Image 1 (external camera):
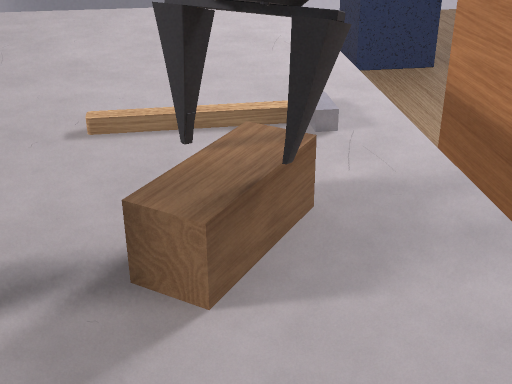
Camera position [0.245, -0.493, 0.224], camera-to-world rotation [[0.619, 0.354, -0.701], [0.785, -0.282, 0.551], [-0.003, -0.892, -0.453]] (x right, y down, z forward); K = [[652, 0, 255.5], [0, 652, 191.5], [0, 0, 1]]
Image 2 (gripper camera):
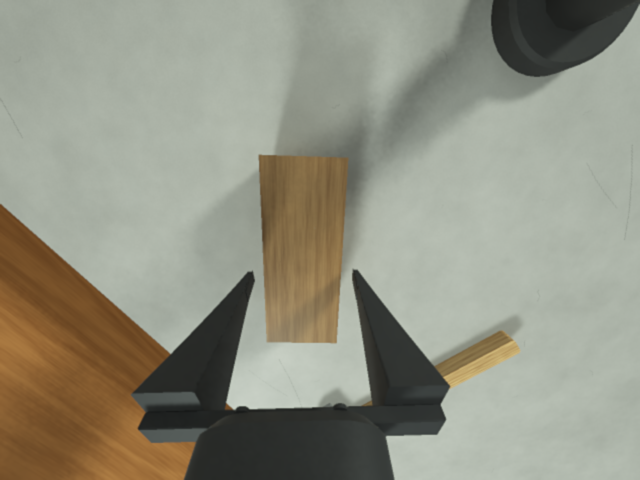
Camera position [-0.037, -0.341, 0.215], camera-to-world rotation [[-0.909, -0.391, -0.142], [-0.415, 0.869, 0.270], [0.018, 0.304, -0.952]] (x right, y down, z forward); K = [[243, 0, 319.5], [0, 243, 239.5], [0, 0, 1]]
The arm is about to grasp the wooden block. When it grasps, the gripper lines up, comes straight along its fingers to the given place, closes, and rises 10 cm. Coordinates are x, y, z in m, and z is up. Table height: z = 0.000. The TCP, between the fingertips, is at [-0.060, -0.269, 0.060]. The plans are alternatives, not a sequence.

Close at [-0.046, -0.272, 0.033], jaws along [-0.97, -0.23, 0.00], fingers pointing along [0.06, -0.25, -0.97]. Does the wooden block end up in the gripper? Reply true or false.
false

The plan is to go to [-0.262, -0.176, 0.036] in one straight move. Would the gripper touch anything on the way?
Yes.

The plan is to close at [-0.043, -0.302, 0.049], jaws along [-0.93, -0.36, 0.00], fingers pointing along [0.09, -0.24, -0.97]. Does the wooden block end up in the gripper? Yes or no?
Yes

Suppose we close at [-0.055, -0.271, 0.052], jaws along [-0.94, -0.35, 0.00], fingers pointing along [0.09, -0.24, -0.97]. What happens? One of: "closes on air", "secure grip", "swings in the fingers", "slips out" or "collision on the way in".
secure grip

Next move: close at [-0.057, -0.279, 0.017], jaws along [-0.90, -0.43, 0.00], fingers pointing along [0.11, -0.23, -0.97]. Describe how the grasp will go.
It's held firmly, and lifts cleanly.

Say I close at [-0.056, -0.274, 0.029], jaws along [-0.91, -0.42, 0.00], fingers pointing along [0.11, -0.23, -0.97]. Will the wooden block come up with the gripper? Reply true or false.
true

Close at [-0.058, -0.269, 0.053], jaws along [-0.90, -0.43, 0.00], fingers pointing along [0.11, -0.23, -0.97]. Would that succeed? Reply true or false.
true

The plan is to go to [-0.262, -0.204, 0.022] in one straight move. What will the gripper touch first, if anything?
The wooden block

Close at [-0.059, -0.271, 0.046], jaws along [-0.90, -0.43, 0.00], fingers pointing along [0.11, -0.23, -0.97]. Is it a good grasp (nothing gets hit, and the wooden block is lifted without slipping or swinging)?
Yes

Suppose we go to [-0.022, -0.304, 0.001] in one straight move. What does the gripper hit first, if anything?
The wooden block
